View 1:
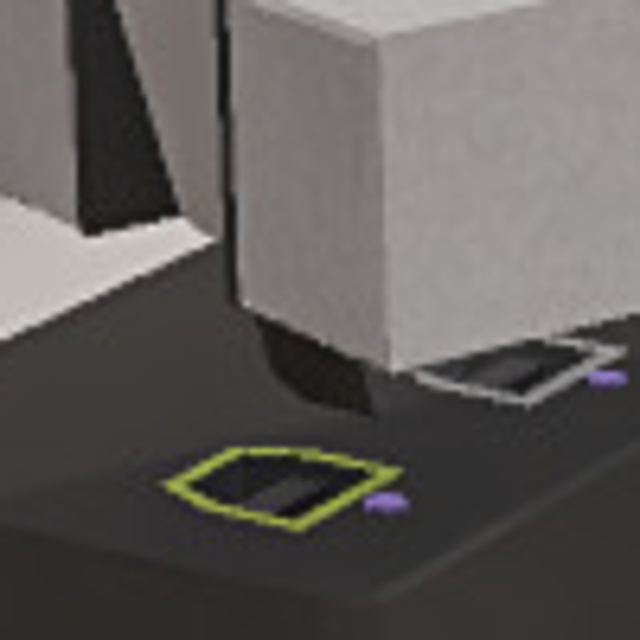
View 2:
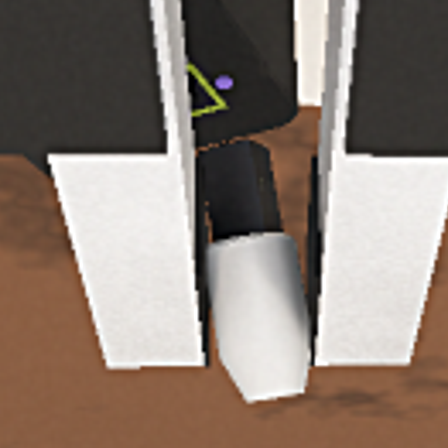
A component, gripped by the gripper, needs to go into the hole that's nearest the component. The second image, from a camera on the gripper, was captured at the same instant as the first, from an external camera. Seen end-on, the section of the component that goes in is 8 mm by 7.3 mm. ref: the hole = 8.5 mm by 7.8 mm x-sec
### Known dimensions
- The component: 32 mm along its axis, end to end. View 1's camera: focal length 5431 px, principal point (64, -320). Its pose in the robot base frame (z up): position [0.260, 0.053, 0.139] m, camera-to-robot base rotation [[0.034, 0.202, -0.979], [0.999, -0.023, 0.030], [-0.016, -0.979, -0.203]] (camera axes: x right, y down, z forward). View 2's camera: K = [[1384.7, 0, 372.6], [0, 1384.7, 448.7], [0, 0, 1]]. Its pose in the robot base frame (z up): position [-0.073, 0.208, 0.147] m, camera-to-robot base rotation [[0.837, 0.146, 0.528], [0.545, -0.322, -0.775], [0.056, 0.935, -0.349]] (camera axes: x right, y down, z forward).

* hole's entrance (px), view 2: (176, 94)
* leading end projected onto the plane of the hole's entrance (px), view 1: (362, 519)
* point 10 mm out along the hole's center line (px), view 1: (273, 299)
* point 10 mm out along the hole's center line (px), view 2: (177, 161)
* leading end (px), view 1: (361, 358)
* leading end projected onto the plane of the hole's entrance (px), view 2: (230, 90)
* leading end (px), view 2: (231, 148)
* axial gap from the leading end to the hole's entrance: 8.6 mm
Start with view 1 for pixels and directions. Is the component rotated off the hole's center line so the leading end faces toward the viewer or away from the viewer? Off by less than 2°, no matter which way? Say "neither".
away
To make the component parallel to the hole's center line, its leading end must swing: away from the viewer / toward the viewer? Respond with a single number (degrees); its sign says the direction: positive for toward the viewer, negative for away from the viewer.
19.3
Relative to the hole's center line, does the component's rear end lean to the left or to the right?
left
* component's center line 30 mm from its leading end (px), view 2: (272, 382)
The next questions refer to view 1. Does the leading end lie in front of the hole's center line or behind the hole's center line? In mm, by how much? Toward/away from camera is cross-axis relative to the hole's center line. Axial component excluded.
in front, 5.3 mm
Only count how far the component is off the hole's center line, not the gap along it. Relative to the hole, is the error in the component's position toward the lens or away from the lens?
Toward the lens
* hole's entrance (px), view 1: (275, 483)
